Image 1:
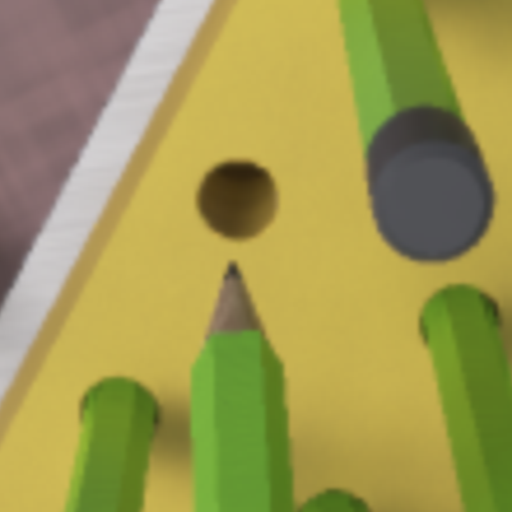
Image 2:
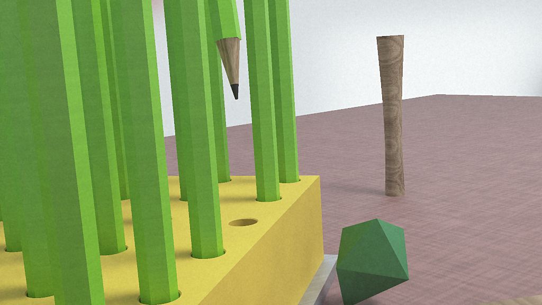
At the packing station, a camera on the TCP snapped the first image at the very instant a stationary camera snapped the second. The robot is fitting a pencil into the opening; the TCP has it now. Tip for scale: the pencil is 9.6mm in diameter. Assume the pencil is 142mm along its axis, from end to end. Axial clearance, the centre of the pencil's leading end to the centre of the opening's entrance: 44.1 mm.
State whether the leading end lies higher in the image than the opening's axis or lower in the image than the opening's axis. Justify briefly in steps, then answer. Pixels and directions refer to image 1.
Leading end at (232, 264), opening at (238, 200)
Gap along the axis ≈ 44.1 mm
Pushed straight in, it lands at (237, 164)
Its miss has a component of 36.3 px toward the top of the picture
Scale that way ≈ 7.73 px/mm
Offset = 36.3 / 7.73 = 4.7 mm
Answer: Higher

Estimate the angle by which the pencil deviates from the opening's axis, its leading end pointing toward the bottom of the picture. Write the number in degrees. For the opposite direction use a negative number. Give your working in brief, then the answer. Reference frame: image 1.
Leading end at (232, 264)
30 mm back along its center line: (240, 420)
If it were straight, that would be at (228, 353)
The difference has a component of 69.8 px toward the bottom of the picture
At about 9.62 px/mm, that's 69.8 / 9.62 = 7.3 mm
Its rear end leans asin(7.3 / 30) = 14° that way, so its leading end points toward the top of the picture
Answer: -14

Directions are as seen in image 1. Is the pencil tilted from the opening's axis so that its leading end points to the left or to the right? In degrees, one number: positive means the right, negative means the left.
-2

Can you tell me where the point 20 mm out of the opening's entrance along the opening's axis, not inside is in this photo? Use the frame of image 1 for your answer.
(237, 244)

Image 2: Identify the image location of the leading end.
(236, 99)

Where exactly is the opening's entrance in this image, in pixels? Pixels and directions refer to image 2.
(242, 221)

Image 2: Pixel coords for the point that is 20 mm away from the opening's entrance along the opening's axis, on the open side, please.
(238, 166)

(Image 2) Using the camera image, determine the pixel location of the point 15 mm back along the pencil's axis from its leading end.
(230, 56)

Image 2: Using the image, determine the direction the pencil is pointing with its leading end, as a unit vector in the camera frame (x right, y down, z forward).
[0.15, 0.99, -0.06]

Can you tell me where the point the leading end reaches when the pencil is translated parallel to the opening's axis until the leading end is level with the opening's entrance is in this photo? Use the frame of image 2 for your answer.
(245, 225)

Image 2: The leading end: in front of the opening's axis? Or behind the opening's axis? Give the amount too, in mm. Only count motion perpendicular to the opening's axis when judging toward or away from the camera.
4.6 mm in front

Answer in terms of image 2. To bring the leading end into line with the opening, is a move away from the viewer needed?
Yes

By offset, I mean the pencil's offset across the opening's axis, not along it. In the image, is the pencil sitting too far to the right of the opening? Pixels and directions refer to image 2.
Yes

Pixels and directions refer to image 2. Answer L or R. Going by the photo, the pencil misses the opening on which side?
R
